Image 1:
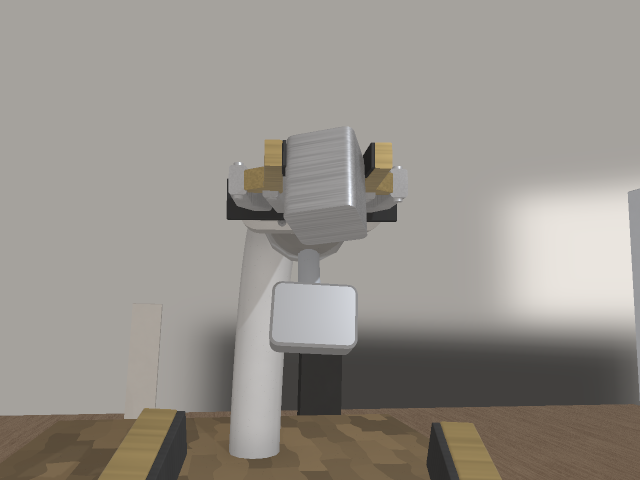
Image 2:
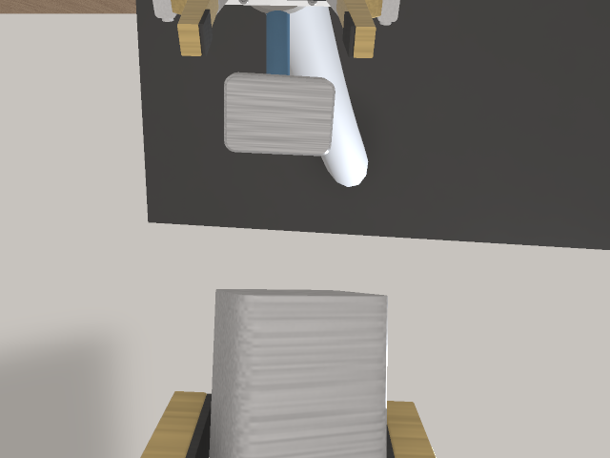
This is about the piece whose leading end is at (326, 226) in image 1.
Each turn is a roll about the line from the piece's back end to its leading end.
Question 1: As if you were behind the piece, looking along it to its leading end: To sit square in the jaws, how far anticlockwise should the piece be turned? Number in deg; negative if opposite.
19
